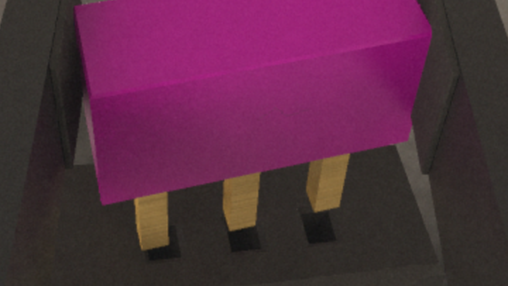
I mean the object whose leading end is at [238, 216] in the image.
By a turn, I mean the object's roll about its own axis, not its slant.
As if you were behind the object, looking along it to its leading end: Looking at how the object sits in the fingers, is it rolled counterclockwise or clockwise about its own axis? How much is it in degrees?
15 degrees counterclockwise

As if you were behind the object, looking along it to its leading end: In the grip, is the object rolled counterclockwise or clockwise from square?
Counterclockwise

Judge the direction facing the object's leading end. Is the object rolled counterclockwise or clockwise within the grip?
Clockwise
